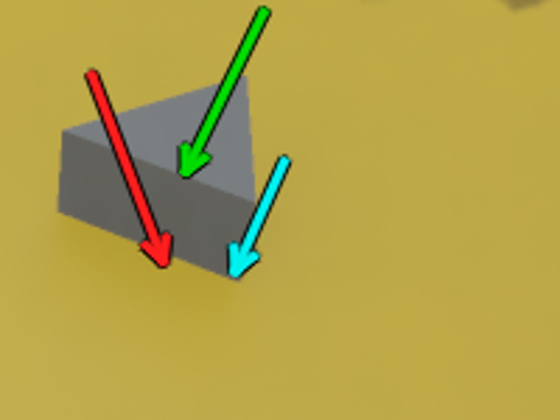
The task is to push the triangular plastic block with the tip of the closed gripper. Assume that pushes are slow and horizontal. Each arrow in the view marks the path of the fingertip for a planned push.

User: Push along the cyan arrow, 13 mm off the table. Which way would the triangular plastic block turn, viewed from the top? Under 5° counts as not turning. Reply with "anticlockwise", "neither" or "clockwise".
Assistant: clockwise
